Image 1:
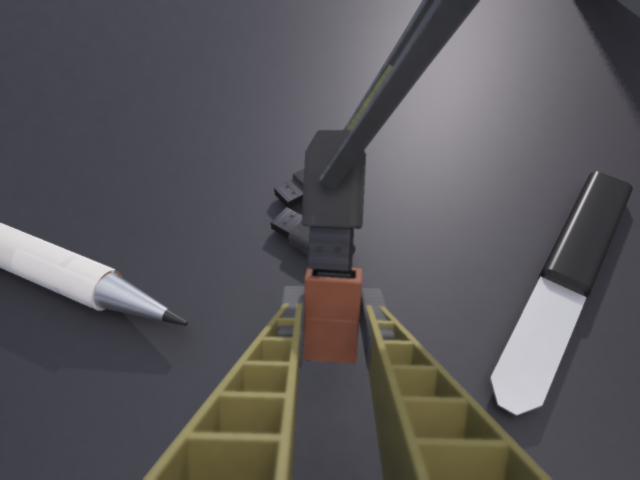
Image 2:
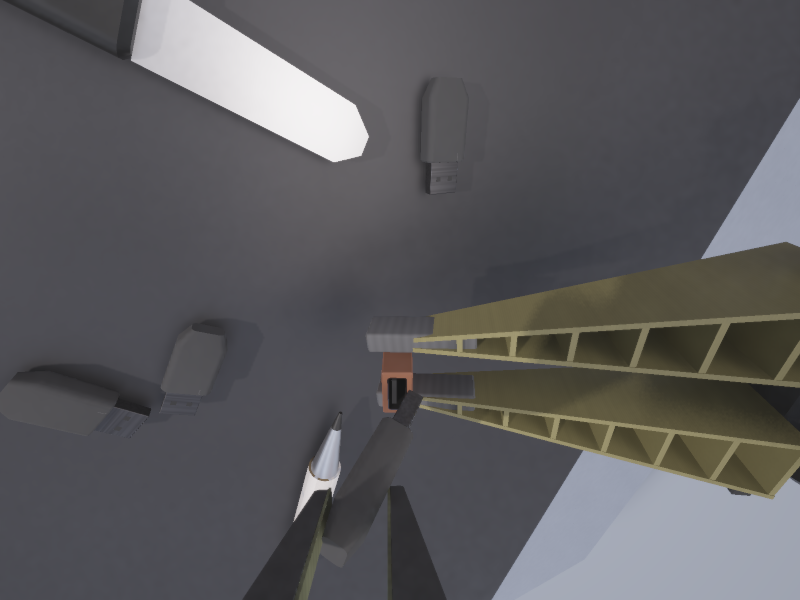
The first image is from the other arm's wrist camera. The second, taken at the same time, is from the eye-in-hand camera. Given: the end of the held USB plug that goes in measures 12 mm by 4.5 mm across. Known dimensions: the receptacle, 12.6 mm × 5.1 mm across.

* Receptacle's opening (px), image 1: [333, 273]
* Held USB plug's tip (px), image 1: [329, 269]
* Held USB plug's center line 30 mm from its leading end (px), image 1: [335, 163]
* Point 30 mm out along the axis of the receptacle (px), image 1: [337, 174]
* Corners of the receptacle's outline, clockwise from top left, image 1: [313, 268], [355, 270], [355, 278], [311, 276]
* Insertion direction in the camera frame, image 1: [-0.02, 0.91, 0.41]
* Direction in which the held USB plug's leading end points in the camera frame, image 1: [-0.05, 1.00, 0.01]
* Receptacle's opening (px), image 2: [397, 394]
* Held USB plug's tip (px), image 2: [411, 405]
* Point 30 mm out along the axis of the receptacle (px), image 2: [394, 501]
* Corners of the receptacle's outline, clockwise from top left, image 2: [388, 378], [406, 378], [405, 409], [389, 408]
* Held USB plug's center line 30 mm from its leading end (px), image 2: [356, 507]
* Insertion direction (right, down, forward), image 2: [0.01, -0.51, 0.86]
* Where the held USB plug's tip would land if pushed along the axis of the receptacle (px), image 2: [411, 396]
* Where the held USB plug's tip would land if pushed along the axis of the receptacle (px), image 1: [329, 279]
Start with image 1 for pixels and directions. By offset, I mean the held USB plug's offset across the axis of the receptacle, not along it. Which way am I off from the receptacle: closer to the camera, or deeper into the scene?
Closer to the camera.
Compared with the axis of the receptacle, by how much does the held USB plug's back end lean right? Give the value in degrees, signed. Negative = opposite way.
1
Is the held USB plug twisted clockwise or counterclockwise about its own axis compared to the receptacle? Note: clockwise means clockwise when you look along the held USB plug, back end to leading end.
Clockwise
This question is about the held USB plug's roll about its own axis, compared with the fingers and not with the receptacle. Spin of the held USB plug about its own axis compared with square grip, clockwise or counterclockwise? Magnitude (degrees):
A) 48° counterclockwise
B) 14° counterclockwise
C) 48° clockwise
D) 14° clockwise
D
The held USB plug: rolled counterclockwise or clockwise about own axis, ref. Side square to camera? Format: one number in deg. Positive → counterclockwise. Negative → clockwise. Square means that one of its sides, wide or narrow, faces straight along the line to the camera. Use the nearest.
-18
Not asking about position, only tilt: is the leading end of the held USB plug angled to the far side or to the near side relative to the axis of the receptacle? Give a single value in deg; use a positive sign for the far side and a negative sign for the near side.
-24
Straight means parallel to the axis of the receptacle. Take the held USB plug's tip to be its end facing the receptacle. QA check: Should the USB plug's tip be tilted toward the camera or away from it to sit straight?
The tip should be tilted 24° away from the camera.
